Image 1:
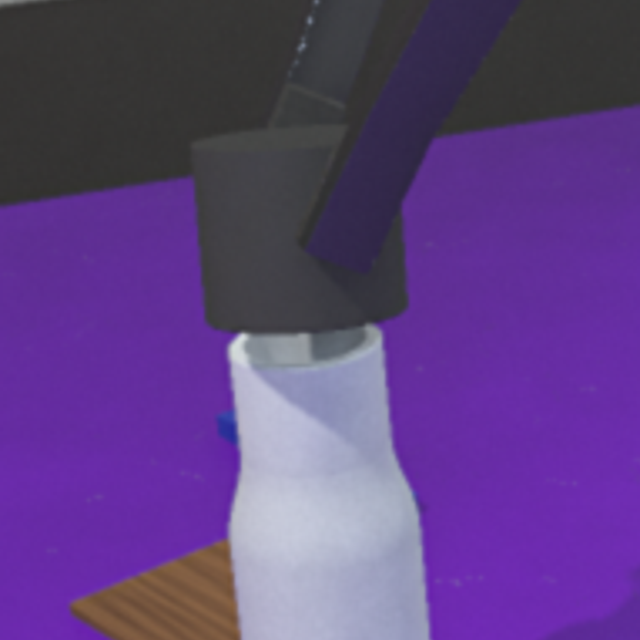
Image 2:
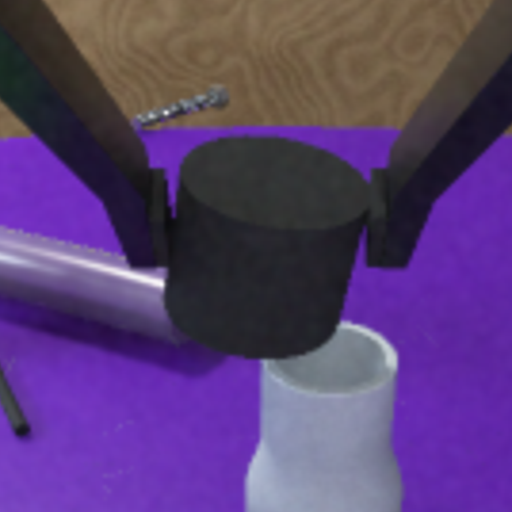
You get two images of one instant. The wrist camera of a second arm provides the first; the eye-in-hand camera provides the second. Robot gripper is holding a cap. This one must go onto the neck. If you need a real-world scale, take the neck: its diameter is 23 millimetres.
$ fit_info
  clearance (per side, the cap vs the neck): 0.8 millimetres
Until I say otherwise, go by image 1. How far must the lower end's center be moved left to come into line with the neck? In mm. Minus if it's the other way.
0.7
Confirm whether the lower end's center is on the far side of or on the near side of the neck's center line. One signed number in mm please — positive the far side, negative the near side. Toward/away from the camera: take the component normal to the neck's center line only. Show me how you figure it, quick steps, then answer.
Image 1: lower end at (306, 314), neck at (305, 340)
Image 2: lower end at (251, 306), neck at (330, 355)
Let g be the gap along the axis, d the offset away from image 1's camera, and s the offset to the right in image 1
s ≈ 0.7 mm
In image 1 it looks 3.6 mm out along the axis: 0.94 g + 0.35 d = 3.6
In image 2 it looks -13.3 mm across the axis (right is positive): 0.99 d - 0.13 s = -13.3
Solving: g = 8.8 mm, d = -13.3 mm
=> -13.3
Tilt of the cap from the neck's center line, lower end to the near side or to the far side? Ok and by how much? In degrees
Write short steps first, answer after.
If it were straight, the cap would be seen about 70° from end-on
It's seen about 79° from end-on
Its tail end leans 79 - 70 = 9° to the far side, so its lower end points to the near side
=> near side, 9 deg
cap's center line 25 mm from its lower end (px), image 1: (294, 140)
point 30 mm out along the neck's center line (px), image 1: (285, 147)
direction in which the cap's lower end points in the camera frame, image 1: [0.07, 0.98, 0.16]
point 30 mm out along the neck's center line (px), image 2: (336, 203)
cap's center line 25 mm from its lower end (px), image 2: (275, 181)
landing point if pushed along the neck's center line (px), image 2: (252, 349)
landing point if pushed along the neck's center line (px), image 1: (312, 372)
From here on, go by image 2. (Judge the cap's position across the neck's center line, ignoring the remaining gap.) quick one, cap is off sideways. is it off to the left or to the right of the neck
to the left
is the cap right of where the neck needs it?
no
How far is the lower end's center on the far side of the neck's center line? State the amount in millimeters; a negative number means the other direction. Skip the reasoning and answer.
1.6
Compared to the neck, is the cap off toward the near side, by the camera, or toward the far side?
Toward the far side, 1.6 mm.
